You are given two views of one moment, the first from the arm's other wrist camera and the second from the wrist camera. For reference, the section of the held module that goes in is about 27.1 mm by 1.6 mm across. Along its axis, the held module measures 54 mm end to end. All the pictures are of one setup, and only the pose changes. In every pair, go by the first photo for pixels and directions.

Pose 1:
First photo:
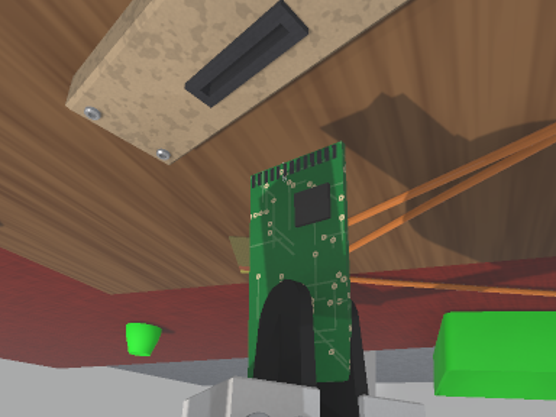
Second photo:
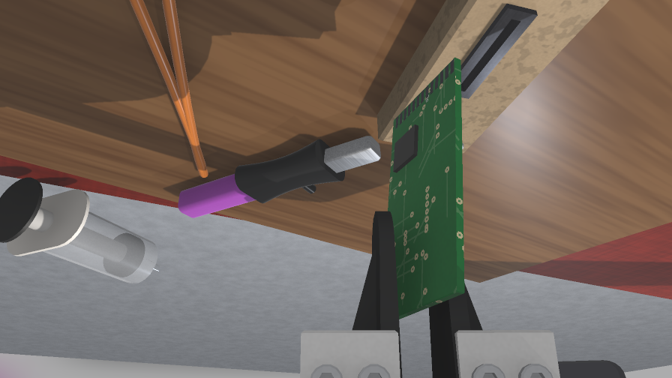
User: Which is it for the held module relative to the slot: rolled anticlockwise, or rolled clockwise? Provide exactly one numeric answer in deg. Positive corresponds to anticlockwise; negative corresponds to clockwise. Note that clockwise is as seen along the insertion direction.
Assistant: -9
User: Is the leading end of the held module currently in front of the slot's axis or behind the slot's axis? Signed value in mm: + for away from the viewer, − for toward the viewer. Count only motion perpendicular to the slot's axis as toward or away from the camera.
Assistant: 11.5
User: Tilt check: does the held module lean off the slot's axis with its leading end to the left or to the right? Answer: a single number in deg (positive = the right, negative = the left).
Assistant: -5
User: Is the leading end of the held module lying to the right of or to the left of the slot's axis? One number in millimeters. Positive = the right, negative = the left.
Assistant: 15.0
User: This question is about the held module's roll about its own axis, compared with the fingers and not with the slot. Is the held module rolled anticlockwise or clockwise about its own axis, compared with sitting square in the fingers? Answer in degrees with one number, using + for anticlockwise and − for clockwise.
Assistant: -24
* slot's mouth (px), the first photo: (241, 63)
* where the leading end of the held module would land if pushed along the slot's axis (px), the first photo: (299, 111)
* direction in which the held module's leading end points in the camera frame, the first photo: [-0.01, -0.98, 0.21]

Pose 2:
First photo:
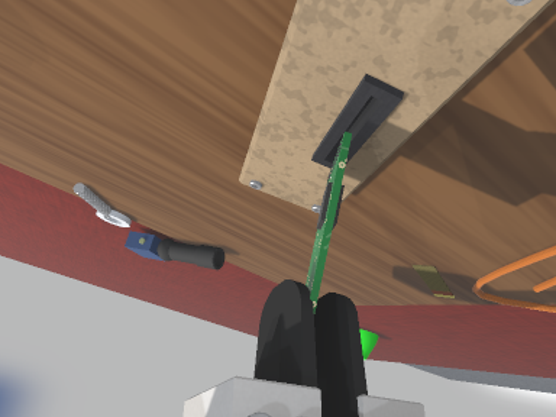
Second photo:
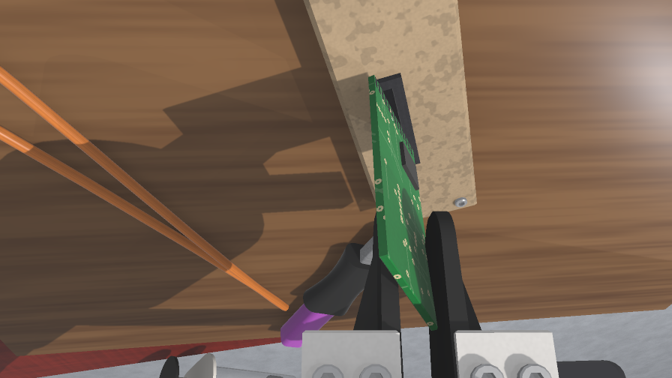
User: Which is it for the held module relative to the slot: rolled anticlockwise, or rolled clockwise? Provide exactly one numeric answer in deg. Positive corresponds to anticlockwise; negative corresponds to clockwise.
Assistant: 11
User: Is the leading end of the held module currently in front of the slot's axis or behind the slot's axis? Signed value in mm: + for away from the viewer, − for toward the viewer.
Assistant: 6.8
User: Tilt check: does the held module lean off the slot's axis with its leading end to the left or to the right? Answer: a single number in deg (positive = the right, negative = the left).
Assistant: -4
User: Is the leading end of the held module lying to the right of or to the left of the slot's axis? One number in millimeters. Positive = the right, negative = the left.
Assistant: -1.0
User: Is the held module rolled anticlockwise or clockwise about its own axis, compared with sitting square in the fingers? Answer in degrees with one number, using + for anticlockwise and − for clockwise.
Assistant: 27
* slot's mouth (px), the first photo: (349, 134)
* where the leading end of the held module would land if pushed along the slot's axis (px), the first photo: (340, 149)
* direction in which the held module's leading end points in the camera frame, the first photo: [0.20, -0.98, 0.04]
